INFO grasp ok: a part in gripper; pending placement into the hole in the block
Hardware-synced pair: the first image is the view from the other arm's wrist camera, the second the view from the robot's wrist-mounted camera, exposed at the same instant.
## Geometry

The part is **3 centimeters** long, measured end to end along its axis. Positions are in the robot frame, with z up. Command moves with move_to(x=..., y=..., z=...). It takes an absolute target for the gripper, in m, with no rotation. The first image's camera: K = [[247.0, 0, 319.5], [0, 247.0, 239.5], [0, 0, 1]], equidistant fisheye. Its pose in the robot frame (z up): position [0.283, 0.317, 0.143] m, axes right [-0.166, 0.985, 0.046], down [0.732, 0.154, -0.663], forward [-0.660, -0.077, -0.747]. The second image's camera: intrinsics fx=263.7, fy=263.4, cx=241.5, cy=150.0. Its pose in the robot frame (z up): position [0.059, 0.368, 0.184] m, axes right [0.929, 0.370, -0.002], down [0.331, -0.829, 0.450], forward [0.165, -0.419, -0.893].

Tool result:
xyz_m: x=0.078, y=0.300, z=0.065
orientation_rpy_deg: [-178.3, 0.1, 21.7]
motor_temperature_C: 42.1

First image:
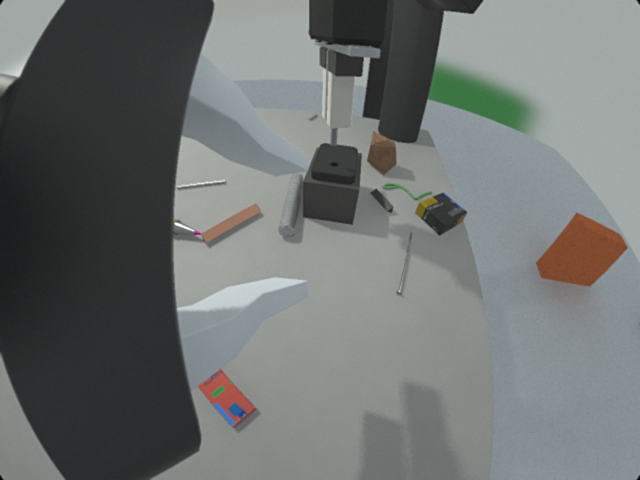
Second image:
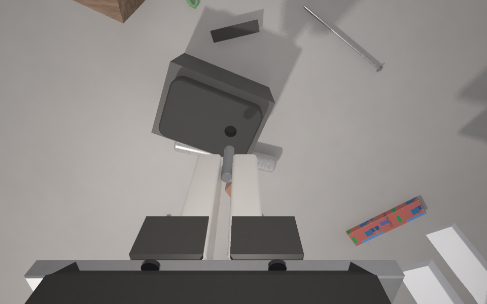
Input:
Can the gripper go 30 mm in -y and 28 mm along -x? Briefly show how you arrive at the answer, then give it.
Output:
Now at x=0.078, y=0.300, z=0.065
Move by x=-0.028, y=-0.030, z=0.000
x: 0.078 - 0.028 = 0.050
y: 0.300 - 0.030 = 0.270
z: 0.065 + 0.000 = 0.065
Final answer: move_to(x=0.050, y=0.270, z=0.065)
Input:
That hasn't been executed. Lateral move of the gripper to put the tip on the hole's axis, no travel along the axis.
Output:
move_to(x=0.077, y=0.303, z=0.065)
